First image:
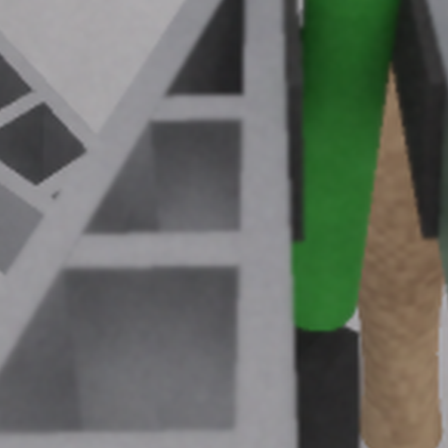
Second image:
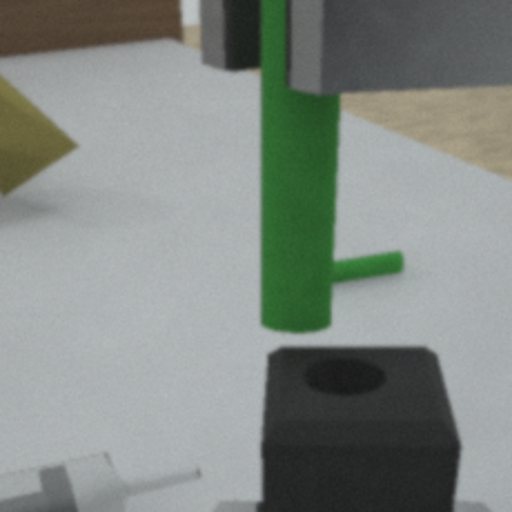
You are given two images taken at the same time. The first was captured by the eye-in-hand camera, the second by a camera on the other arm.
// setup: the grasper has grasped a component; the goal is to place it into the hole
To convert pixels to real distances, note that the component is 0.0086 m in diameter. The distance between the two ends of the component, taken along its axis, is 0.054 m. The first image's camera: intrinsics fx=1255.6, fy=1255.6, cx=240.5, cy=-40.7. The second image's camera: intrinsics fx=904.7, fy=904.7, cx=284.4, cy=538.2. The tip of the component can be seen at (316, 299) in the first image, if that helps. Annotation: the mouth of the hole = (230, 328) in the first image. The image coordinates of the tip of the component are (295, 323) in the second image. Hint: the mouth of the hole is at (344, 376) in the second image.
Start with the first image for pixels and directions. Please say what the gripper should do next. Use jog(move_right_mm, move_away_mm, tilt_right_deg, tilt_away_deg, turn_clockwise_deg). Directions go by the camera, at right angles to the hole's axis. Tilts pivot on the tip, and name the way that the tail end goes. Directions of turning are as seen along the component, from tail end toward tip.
jog(-9.0, -0.1, -5, 6, 0)
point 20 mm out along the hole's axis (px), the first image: (223, 171)
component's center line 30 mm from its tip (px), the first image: (343, 66)
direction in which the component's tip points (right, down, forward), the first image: [-0.05, 0.85, 0.52]
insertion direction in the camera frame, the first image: [0.04, 0.90, 0.43]
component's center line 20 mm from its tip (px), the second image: (299, 141)
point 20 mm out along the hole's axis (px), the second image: (350, 199)
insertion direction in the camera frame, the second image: [0.01, 0.80, 0.60]
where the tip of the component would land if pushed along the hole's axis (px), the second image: (295, 350)
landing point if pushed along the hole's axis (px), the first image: (316, 325)
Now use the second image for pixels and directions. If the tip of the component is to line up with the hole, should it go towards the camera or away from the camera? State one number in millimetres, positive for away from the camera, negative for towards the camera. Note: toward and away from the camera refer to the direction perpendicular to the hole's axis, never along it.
-6.9
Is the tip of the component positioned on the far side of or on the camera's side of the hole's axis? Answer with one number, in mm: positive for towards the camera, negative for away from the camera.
-6.9
